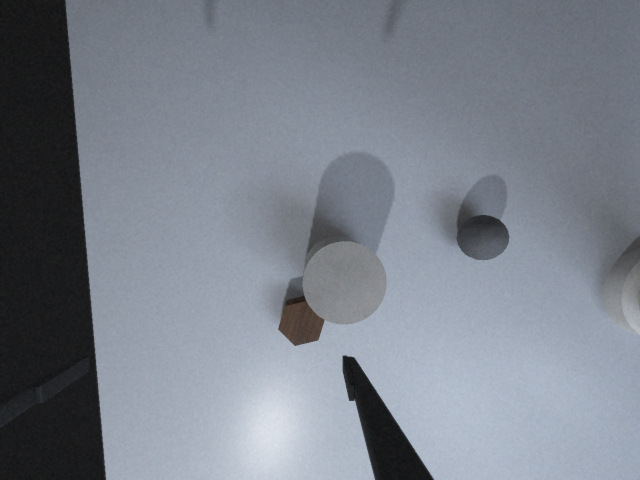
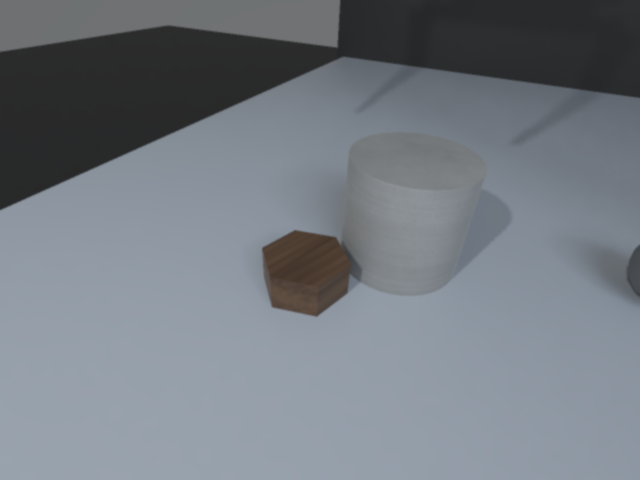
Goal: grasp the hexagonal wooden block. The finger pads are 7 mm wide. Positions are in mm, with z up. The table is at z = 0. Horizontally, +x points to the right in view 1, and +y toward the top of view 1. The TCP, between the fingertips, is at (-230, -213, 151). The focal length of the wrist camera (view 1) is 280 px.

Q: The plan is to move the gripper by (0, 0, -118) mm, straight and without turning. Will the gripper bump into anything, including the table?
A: Yes.
